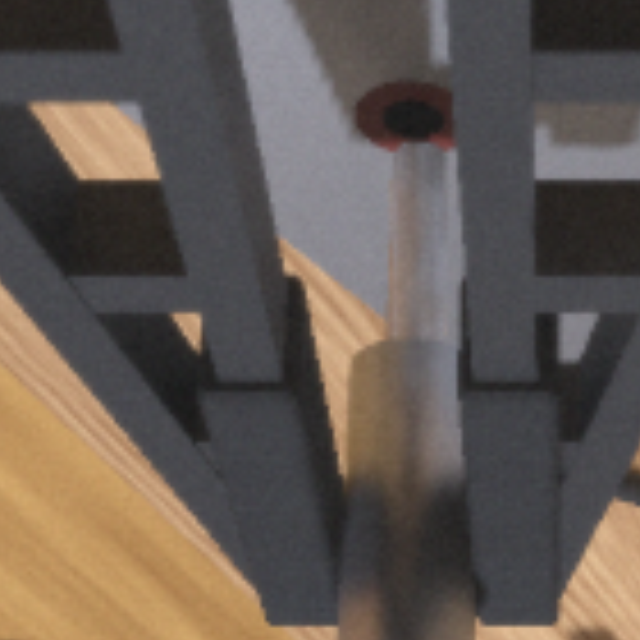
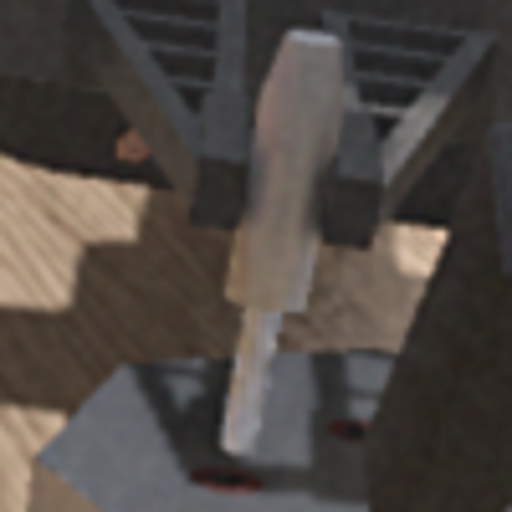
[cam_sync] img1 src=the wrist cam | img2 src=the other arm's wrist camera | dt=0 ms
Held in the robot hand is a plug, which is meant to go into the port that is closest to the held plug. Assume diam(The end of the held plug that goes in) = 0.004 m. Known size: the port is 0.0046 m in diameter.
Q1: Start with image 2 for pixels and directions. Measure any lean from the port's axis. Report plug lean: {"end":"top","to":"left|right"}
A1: {"end":"top","to":"right"}
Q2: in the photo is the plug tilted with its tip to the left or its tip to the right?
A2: left
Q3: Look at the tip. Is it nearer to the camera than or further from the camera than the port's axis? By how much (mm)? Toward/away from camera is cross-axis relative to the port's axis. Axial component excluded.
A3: Further, 0.7 mm
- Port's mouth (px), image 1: [413, 119]
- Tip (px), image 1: [421, 152]
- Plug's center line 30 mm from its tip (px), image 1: [409, 530]
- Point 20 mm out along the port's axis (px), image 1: [397, 359]
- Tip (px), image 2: [237, 452]
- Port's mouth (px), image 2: [226, 480]
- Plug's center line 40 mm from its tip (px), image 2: [301, 104]
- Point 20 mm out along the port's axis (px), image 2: [251, 311]
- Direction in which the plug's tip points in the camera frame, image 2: [-0.11, 0.91, 0.39]
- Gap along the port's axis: 3.3 mm
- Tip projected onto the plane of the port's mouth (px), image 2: [233, 479]
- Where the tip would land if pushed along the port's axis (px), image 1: [423, 113]
